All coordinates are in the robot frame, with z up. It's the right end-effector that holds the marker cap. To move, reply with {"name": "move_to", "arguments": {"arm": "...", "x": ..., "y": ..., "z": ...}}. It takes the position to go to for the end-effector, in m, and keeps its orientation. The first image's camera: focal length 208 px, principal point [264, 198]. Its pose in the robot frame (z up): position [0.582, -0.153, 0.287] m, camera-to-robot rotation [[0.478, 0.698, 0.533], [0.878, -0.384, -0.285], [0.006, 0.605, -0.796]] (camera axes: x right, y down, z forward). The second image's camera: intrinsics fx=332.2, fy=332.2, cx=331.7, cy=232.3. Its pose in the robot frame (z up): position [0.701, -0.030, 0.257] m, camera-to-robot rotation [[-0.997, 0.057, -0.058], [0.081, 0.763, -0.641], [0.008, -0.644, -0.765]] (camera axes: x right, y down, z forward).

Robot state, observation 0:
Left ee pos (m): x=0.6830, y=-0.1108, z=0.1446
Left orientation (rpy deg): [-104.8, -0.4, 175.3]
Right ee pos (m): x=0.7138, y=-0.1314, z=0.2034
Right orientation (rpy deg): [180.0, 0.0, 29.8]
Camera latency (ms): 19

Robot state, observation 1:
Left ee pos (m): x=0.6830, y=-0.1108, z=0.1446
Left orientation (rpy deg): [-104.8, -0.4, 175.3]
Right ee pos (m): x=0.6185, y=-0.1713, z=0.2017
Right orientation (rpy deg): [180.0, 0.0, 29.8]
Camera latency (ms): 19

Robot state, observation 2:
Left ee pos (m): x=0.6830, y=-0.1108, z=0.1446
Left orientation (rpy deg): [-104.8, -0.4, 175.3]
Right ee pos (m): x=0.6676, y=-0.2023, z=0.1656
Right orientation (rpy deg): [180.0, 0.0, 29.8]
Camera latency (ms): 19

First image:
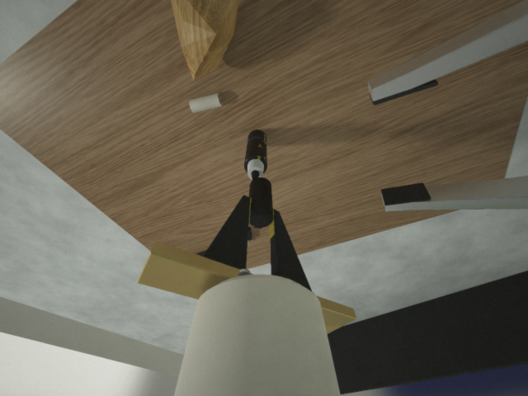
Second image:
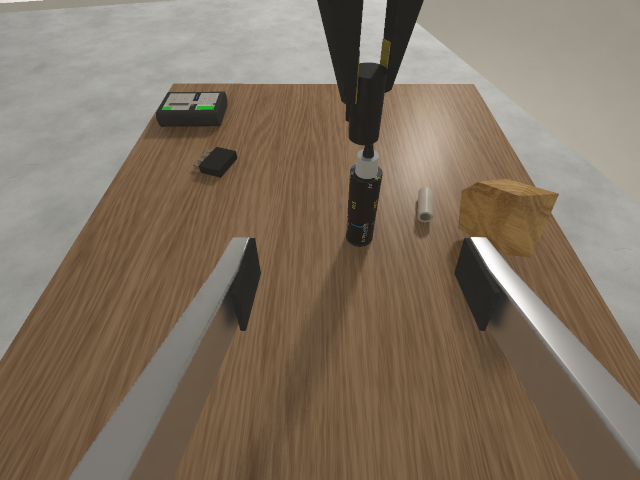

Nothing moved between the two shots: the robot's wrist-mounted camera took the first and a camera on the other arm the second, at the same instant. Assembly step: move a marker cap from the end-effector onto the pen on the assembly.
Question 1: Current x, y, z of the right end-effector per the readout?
x=0.6676, y=-0.2023, z=0.1656

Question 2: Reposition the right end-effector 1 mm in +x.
{"name": "move_to", "arguments": {"arm": "right", "x": 0.6686, "y": -0.2023, "z": 0.1656}}

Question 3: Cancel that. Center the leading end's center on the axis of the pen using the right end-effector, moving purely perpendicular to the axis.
{"name": "move_to", "arguments": {"arm": "right", "x": 0.6628, "y": -0.2052, "z": 0.1656}}
